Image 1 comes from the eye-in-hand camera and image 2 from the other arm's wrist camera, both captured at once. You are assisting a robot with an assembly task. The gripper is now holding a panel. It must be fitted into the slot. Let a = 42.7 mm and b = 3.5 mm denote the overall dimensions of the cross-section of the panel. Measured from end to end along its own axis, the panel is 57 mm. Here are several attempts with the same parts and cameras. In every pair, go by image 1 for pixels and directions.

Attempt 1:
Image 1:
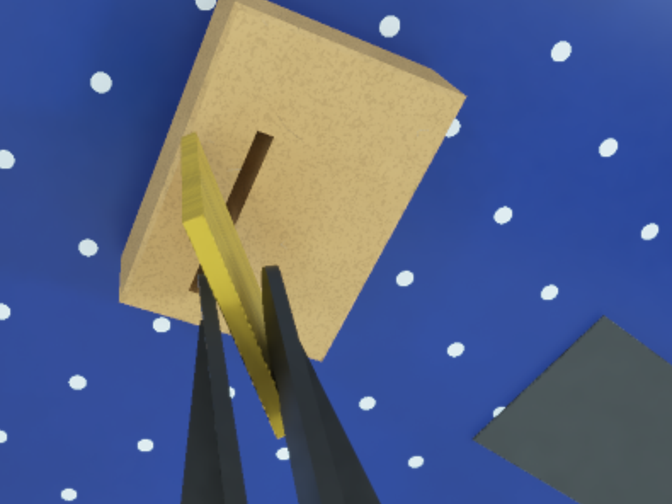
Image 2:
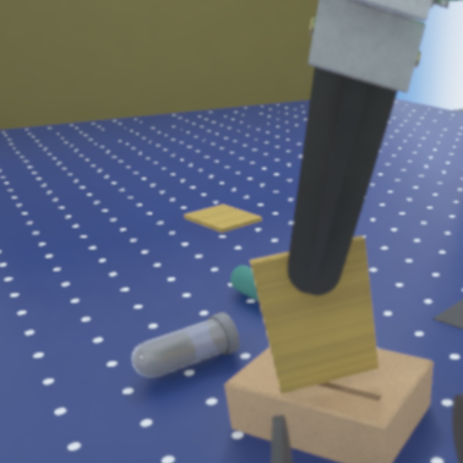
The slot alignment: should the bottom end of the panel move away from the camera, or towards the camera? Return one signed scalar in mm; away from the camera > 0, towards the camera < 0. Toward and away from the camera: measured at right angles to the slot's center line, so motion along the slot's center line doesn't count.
1.8
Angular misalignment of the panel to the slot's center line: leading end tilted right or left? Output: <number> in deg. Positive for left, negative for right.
-1
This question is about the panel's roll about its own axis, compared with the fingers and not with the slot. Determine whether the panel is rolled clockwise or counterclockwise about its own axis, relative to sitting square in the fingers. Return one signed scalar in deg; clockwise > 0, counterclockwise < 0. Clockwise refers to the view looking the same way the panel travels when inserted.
-16
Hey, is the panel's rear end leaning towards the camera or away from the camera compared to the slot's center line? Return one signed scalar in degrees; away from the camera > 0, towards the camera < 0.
-6
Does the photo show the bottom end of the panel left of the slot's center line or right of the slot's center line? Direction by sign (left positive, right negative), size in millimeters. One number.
1.3
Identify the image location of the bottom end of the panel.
(223, 220)
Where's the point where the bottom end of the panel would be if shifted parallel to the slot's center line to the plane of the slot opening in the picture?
(222, 211)

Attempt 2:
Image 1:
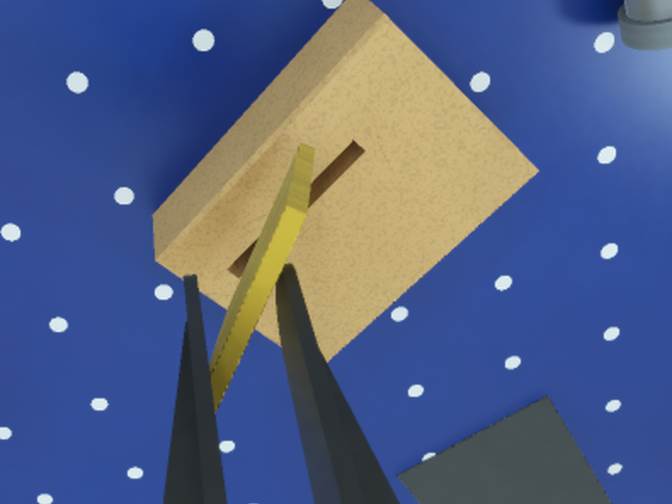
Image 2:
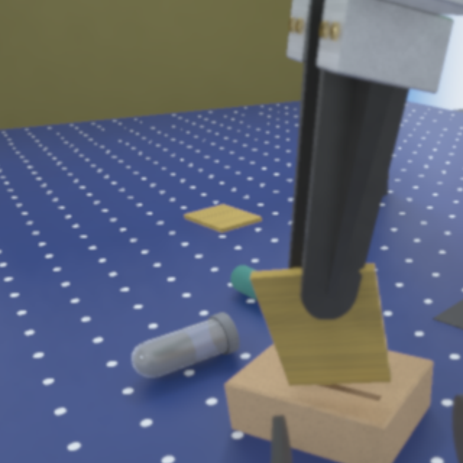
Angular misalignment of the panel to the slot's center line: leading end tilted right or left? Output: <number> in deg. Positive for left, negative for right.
-8
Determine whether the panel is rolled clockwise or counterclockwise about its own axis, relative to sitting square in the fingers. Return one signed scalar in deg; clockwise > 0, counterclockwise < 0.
27
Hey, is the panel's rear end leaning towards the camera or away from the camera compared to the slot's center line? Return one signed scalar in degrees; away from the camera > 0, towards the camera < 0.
-16
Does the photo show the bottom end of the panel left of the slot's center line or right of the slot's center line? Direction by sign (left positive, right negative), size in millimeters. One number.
6.6
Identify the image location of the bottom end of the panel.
(269, 230)
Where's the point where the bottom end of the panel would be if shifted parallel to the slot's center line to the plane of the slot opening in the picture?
(265, 217)

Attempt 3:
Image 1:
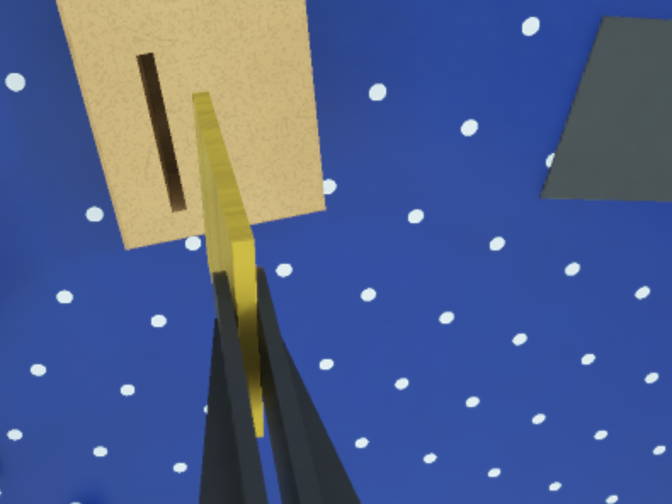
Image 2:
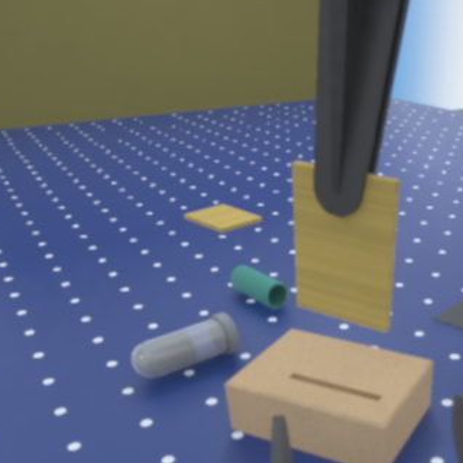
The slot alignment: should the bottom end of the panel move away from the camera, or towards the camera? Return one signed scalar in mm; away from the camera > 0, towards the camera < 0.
0.2
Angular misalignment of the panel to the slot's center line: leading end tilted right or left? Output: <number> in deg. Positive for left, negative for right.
1
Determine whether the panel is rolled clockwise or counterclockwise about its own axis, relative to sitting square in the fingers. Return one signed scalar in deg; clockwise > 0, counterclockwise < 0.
0
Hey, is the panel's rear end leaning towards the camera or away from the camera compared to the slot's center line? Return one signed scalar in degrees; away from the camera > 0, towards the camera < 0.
2
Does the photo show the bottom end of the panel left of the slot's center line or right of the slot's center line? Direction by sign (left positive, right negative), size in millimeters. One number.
-8.7
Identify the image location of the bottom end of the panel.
(208, 182)
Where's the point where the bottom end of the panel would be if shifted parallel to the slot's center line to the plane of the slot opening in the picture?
(196, 131)

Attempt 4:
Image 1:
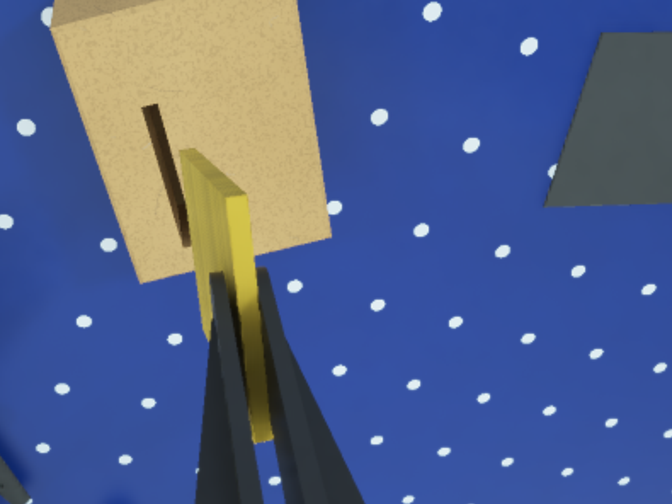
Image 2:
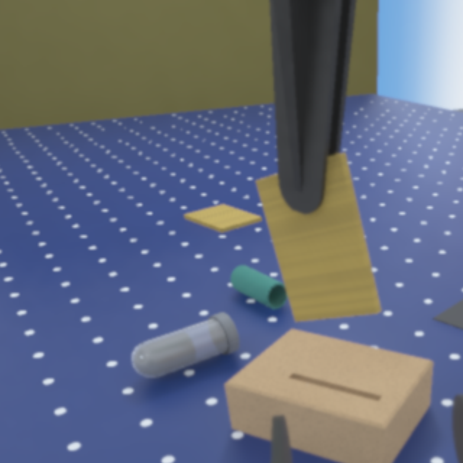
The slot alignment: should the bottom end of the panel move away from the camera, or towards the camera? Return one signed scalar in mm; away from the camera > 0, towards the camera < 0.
0.7
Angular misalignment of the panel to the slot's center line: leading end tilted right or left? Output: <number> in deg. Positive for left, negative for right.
6
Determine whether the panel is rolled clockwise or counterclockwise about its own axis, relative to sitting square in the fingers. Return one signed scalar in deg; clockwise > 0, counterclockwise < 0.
-1
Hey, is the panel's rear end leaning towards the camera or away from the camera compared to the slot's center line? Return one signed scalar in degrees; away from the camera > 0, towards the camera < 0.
-19
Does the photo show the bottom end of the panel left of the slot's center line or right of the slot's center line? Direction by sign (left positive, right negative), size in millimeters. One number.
-4.4
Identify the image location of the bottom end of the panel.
(198, 241)
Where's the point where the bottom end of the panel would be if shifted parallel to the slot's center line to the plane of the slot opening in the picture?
(187, 175)

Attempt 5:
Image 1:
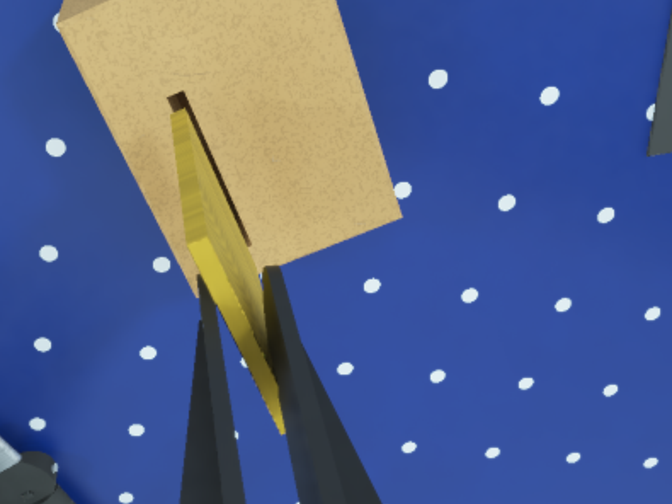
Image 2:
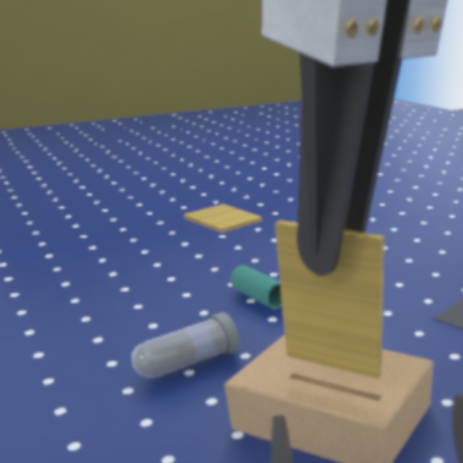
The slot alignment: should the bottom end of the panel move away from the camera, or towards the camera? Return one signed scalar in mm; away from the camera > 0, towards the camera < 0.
0.2
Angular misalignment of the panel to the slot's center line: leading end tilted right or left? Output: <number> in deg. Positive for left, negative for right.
0
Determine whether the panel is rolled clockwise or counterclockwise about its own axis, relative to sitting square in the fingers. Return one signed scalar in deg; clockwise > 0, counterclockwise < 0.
-18
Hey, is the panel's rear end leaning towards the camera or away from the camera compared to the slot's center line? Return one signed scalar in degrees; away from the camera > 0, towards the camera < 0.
0
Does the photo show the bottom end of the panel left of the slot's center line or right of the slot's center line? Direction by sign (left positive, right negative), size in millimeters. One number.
0.1
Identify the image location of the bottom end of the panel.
(215, 194)
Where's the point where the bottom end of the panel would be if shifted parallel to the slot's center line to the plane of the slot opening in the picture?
(211, 175)

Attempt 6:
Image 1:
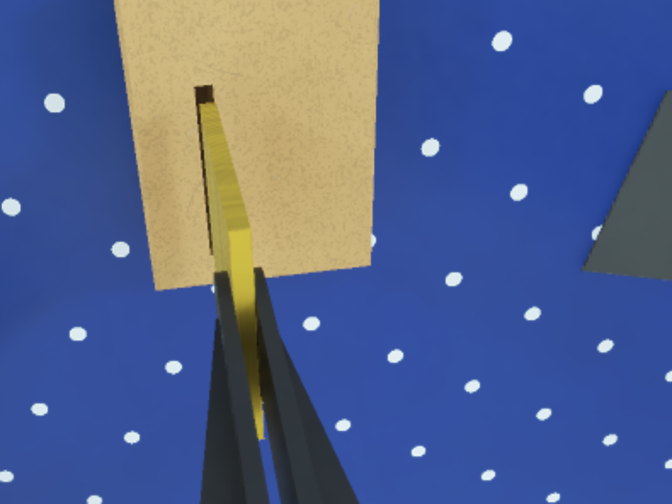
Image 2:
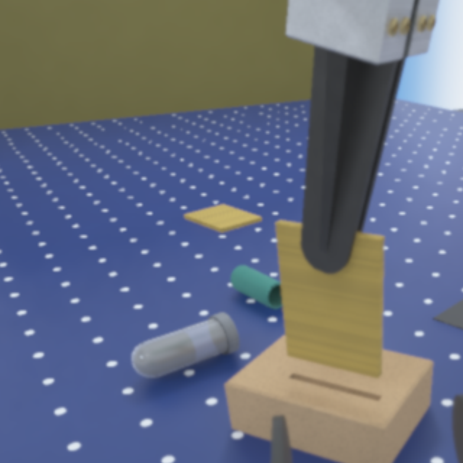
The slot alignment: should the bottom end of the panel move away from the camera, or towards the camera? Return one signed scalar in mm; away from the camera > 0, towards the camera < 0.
0.0
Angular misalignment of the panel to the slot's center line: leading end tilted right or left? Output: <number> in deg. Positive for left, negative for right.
0
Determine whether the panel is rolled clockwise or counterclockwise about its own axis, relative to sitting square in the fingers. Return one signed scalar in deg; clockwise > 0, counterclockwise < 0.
0
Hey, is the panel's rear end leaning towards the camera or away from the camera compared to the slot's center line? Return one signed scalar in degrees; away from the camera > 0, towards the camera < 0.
0
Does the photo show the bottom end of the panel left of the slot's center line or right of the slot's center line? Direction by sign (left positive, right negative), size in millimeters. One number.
0.0
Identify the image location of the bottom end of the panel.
(215, 194)
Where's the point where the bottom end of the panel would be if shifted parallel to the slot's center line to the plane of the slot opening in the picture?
(211, 175)
